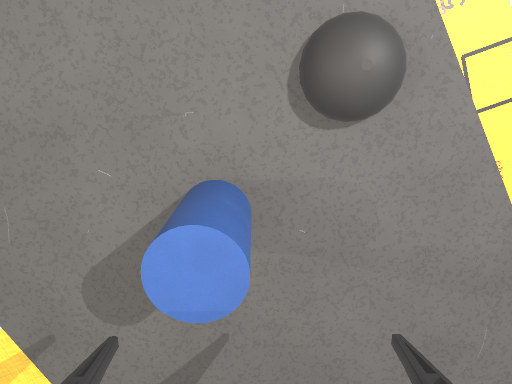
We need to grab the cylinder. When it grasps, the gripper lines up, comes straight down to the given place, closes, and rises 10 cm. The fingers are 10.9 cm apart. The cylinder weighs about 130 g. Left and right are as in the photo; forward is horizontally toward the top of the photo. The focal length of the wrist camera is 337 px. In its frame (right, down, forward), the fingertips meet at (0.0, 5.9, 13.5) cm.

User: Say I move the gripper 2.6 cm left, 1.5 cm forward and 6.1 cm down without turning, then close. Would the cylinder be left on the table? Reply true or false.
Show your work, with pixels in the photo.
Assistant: Open fingertips: (111, 243) and (305, 242)
Their height above the table: 4.0 cm
Way in: clear.
The fingers overlap it by 4.2 cm from their tips.
Width at the pads: 4.7 cm
Once gripped, the pads press on it head-on.
Weight: about 130 g
Center of mass: (207, 238), 0.4 cm horizontally from the middle of where it's gripped
The pads can hold that.
Answer: false

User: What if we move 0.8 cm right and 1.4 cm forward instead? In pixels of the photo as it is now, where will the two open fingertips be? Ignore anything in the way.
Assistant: (135, 309) and (415, 307)

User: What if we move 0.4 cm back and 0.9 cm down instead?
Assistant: (127, 333) and (382, 331)

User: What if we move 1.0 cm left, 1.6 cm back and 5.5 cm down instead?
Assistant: (141, 298) and (333, 296)

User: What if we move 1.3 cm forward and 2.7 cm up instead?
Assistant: (80, 367) and (430, 364)

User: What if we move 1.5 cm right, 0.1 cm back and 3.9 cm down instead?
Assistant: (177, 290) and (390, 288)
